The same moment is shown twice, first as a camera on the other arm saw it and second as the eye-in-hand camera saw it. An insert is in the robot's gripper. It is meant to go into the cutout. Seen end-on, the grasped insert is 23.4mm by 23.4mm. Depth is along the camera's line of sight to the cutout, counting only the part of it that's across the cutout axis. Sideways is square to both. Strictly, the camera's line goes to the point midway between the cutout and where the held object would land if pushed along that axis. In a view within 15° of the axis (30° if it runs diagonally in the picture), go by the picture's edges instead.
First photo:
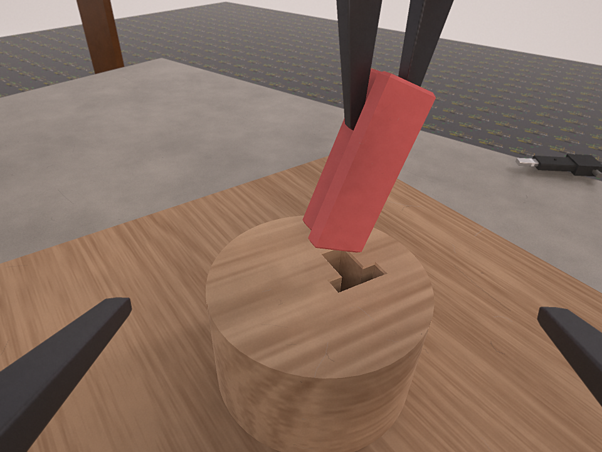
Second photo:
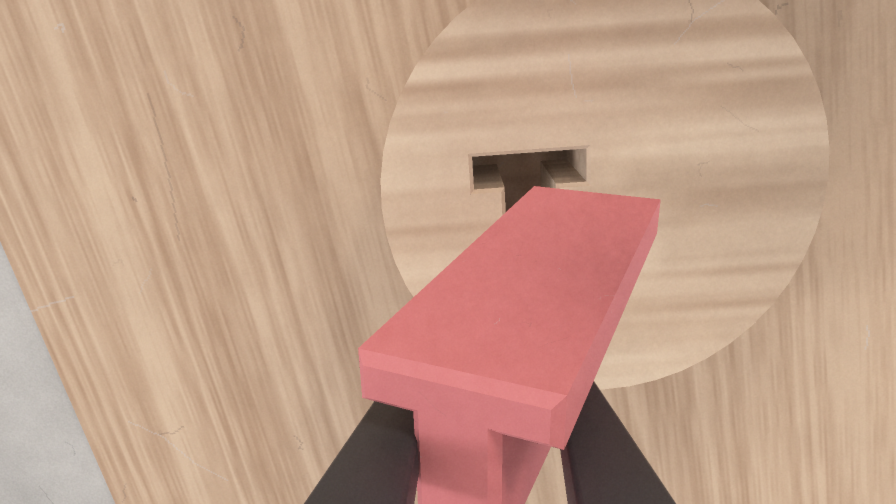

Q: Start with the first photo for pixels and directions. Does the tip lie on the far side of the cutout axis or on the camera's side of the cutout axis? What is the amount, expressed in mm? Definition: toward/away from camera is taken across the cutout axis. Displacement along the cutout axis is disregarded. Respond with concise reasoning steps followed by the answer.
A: The first photo: tip at (324, 237), cutout at (346, 265)
The second photo: tip at (592, 248), cutout at (531, 208)
Let g be the gap along the axis, d the offset away from the first photo's camera, and s the offset to the right in the first photo
s ≈ -10.6 mm
In the first photo it looks 10.2 mm out along the axis: 0.75 g + 0.66 d + 0.02 s = 10.2
In the second photo it looks 7.6 mm across the axis (right is positive): -0.85 d - 0.53 s = 7.6
Solving: g = 15.9 mm, d = -2.3 mm
Answer: Camera's side, 2.3 mm
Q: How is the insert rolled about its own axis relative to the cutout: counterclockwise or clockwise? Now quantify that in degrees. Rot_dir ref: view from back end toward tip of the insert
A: Clockwise, 4°
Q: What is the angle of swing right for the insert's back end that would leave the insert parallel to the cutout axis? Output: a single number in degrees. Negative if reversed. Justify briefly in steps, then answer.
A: Tip at (324, 237)
50 mm back along its center line: (374, 122)
If it were straight, that would be at (333, 122)
The difference has a component of 41.3 px right
At about 2.79 px/mm, that's 41.3 / 2.79 = 14.8 mm
Its back end leans asin(14.8 / 50) = 17° that way, so its tip points left
Answer: -17
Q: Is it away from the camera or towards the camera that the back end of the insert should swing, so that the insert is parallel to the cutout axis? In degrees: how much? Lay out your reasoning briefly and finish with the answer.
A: If it were straight, the insert would be seen about 52° from end-on
It's seen about 70° from end-on
Its back end leans 70 - 52 = 18° away from the camera, so its tip points towards the camera
Answer: Towards, 18°
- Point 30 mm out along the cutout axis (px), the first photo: (353, 208)
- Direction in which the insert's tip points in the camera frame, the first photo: [-0.36, 0.87, 0.34]
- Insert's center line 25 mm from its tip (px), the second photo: (557, 303)
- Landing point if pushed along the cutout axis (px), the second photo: (578, 226)
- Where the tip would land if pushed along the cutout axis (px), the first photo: (321, 265)
